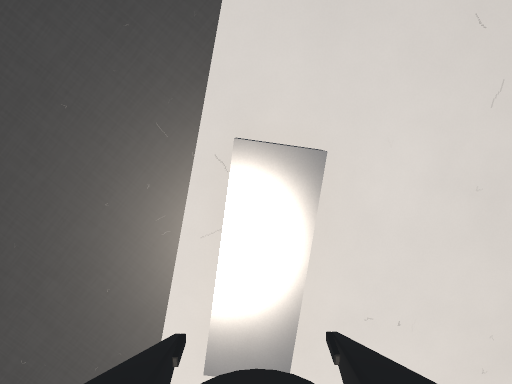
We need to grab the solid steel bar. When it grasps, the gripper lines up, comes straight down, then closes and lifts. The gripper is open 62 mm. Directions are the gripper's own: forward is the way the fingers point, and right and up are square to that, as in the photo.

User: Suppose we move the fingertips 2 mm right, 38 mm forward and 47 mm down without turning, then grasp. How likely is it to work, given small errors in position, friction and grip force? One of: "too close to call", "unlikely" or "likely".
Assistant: unlikely
